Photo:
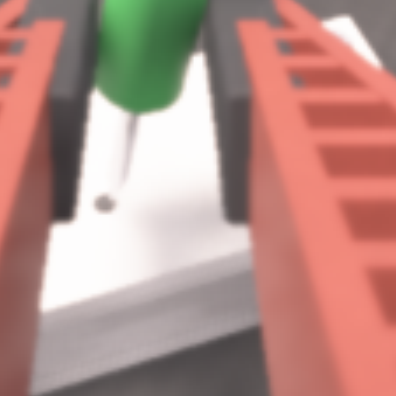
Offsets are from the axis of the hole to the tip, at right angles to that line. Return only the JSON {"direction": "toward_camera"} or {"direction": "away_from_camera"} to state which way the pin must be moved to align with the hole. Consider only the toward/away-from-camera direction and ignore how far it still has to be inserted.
{"direction": "away_from_camera"}
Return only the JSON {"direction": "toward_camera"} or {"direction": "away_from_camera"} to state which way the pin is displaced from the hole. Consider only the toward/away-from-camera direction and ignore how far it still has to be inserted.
{"direction": "toward_camera"}
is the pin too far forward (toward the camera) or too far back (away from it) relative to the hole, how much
too far forward, 1.4 mm
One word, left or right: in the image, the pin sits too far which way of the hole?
right
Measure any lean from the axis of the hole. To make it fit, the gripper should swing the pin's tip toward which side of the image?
Right
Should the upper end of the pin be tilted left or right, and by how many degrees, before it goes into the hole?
Left, 9.3 degrees
